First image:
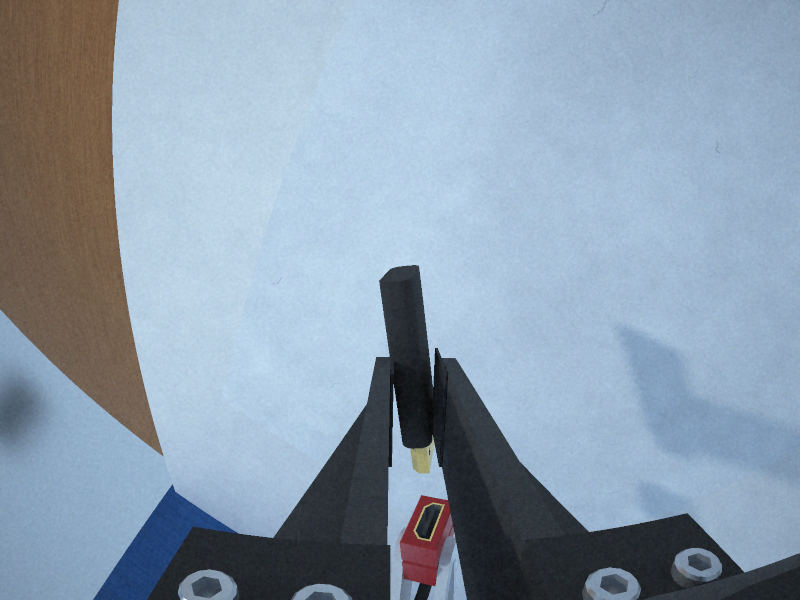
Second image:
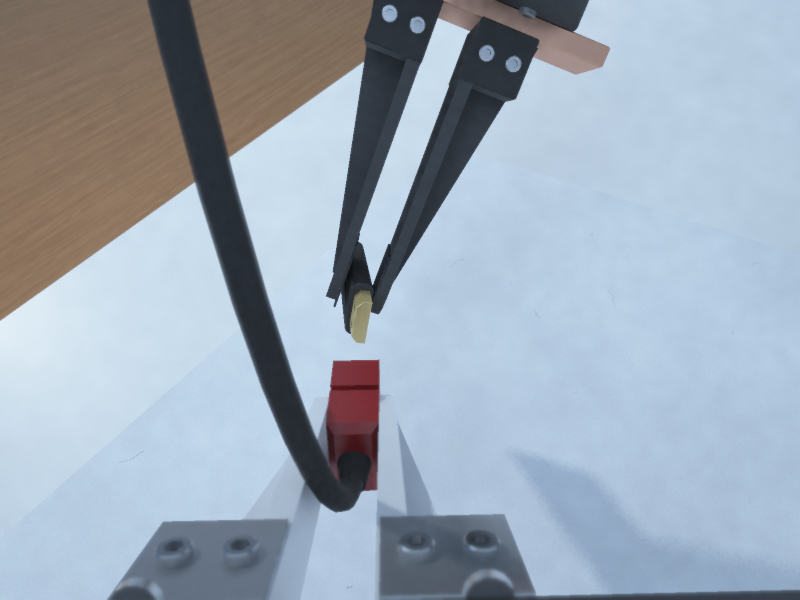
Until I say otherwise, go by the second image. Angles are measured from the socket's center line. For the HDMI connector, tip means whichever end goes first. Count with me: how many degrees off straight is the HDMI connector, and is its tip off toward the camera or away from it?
7 degrees, toward the camera.
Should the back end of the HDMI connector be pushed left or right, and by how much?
Right, 6°
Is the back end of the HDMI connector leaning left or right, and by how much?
Left, 6°
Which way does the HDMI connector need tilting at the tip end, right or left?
Left
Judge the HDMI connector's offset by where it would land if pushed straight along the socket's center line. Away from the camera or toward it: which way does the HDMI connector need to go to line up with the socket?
away
